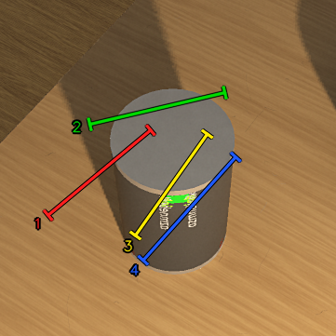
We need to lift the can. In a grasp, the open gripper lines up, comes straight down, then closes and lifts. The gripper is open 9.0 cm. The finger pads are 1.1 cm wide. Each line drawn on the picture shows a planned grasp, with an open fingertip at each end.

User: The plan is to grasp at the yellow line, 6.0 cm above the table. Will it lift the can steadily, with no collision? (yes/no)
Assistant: yes
